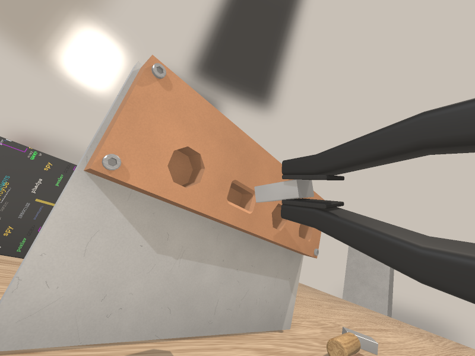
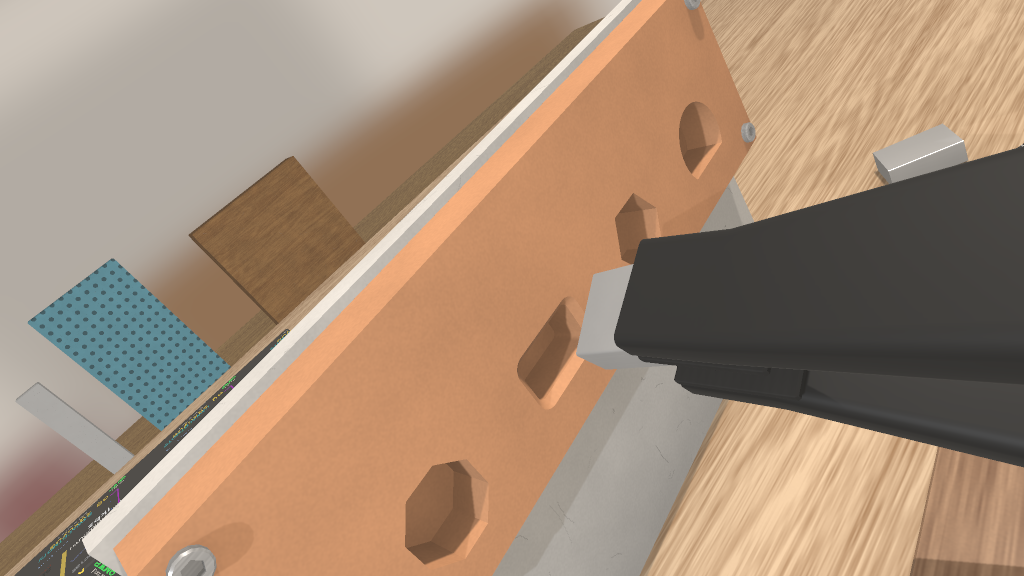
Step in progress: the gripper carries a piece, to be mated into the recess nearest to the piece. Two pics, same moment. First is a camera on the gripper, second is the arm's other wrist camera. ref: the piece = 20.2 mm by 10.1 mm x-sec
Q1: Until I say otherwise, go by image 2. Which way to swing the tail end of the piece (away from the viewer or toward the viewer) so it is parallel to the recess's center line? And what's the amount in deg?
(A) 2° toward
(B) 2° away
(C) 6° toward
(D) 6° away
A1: D
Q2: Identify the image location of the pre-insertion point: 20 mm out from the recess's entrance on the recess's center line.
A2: (624, 356)
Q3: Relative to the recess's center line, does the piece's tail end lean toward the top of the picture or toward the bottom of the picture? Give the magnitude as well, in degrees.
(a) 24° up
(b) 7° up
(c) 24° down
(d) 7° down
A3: b
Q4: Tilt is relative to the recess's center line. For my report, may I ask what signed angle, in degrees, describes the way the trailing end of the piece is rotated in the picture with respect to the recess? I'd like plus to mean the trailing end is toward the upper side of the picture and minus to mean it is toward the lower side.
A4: +7°
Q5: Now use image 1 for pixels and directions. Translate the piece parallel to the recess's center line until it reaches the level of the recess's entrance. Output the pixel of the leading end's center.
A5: (250, 193)
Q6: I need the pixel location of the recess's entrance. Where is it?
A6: (242, 197)
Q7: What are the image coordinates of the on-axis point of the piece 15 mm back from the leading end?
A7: (285, 191)
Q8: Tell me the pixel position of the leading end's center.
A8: (264, 194)
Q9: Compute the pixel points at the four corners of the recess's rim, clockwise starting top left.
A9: (234, 182), (255, 194), (251, 211), (228, 200)
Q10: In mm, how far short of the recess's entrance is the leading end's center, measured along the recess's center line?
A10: 13 mm
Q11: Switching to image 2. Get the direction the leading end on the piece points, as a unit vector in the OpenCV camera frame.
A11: [-0.57, 0.15, 0.80]
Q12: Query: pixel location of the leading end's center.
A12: (600, 321)
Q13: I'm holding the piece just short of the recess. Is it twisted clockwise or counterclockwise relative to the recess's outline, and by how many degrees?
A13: Counterclockwise, 23 degrees.
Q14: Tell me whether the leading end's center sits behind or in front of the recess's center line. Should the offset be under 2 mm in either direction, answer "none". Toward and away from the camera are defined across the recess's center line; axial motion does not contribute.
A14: none
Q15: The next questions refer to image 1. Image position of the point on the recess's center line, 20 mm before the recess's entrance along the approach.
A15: (266, 198)
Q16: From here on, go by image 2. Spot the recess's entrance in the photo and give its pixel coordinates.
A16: (558, 351)
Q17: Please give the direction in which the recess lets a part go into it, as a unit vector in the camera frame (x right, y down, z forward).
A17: [-0.66, 0.02, 0.75]
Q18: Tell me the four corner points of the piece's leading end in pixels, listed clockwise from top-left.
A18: (593, 272), (623, 290), (607, 370), (575, 355)
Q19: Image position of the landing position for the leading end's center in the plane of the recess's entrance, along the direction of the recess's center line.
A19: (561, 320)
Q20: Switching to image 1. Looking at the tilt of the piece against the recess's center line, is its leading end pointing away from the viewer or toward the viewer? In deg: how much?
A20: 4° toward
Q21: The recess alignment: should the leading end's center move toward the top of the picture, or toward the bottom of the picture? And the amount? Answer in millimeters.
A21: 3 mm down
